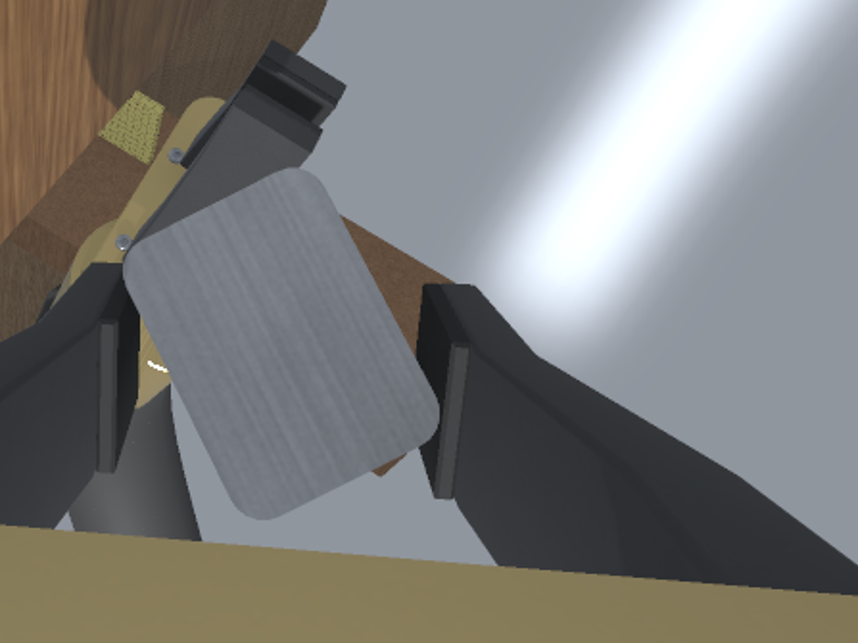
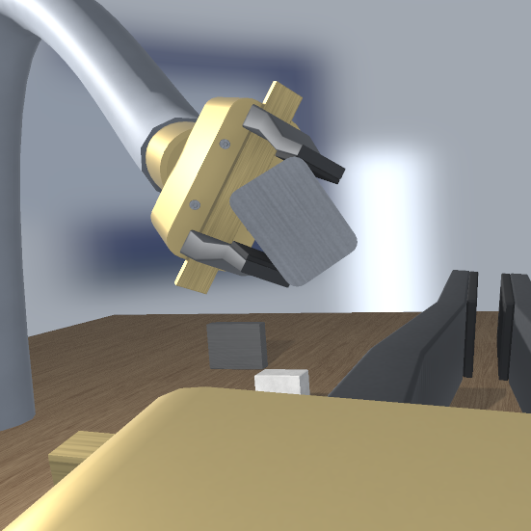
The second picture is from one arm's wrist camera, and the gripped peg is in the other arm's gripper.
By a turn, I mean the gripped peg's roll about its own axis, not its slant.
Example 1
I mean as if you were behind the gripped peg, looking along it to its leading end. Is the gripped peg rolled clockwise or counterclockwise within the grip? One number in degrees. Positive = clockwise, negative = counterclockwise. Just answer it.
-30

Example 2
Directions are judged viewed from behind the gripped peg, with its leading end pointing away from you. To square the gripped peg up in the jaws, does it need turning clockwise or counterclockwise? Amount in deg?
30° clockwise

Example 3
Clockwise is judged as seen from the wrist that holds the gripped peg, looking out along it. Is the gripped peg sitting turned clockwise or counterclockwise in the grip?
Counterclockwise

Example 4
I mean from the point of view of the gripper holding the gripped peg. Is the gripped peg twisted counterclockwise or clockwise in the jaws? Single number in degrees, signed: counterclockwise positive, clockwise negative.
30

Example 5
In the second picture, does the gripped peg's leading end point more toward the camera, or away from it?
Toward
